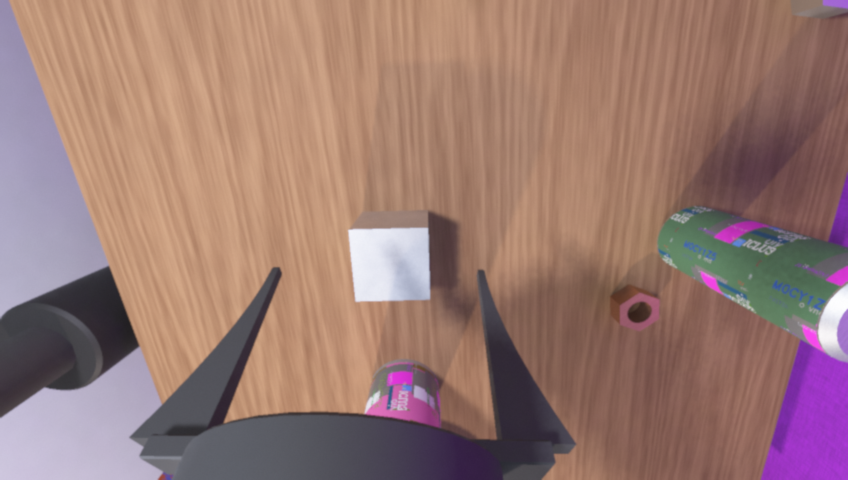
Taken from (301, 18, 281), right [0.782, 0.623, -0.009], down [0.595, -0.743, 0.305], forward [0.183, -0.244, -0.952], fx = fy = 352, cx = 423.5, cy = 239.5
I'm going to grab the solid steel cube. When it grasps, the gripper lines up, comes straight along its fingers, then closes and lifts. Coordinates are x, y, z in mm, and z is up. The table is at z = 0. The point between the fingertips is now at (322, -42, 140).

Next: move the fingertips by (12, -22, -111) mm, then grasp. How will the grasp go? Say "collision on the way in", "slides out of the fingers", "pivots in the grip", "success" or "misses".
success
